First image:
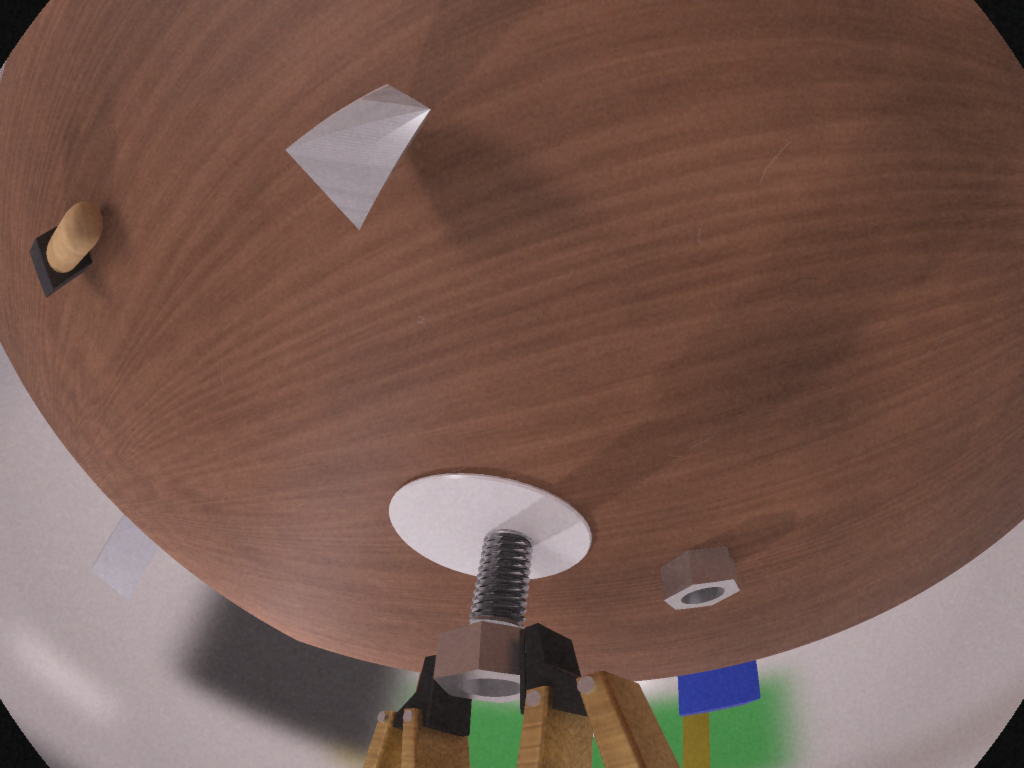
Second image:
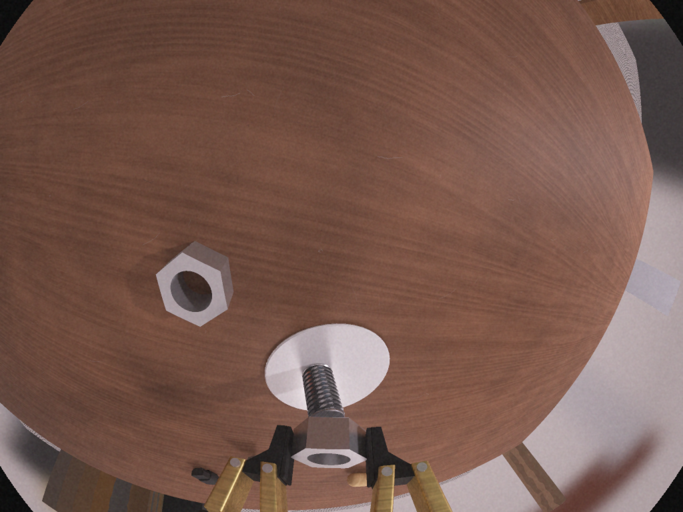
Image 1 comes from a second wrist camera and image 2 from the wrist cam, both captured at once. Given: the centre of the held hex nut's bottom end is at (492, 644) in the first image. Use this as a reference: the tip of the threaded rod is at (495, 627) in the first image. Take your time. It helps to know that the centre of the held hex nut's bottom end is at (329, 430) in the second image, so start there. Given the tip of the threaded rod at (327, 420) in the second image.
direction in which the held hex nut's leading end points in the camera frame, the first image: [0.00, -0.43, 0.90]
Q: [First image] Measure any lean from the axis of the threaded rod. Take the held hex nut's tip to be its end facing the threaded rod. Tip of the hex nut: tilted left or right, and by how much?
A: Left by 6°
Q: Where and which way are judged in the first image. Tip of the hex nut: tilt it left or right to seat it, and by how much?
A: Right by 6°
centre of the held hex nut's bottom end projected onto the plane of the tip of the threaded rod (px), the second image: (327, 420)
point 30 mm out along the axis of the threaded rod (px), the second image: (339, 469)
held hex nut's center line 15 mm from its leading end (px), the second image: (328, 456)
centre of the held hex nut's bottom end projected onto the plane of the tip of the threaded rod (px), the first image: (495, 627)
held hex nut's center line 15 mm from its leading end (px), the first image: (491, 683)
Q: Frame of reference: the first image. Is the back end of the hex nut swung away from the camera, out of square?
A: No
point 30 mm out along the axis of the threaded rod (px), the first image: (483, 708)
